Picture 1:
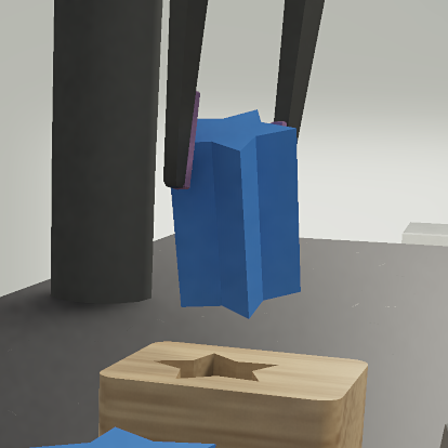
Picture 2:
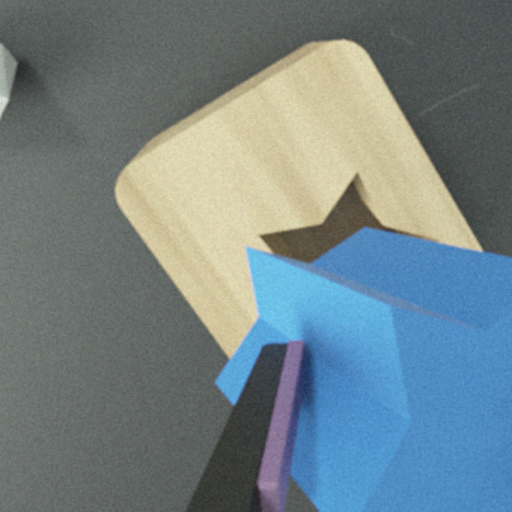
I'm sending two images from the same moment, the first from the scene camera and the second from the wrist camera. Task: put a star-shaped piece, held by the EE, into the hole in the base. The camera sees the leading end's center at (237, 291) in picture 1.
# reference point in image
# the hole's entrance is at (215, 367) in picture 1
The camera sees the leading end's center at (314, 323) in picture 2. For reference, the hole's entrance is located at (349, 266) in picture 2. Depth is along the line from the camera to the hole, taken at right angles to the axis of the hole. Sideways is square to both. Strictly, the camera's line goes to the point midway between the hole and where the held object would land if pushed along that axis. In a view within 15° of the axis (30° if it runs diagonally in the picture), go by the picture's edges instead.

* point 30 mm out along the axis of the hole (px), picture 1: (219, 274)
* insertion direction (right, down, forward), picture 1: [-0.03, 0.97, 0.24]
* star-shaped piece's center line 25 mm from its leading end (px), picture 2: (376, 359)
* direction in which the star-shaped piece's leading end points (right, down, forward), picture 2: [-0.45, 0.02, 0.89]
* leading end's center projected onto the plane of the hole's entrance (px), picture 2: (302, 280)
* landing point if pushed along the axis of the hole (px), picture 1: (234, 362)
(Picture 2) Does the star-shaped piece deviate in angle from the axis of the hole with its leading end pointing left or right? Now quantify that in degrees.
18° left
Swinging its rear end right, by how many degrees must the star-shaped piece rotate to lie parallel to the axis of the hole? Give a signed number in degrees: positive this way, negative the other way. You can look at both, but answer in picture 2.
-18
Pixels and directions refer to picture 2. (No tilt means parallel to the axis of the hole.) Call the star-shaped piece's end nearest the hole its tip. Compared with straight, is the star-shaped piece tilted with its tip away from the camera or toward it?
It's tilted with its tip away from the camera.
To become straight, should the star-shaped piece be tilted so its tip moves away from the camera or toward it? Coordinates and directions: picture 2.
It should be tilted so its tip moves toward the camera.
